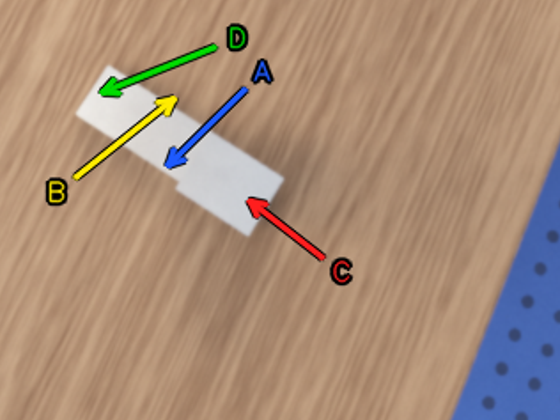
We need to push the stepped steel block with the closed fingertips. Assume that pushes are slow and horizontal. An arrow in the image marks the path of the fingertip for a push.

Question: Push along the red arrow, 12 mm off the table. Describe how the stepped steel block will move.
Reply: It slides along with almost no turn.
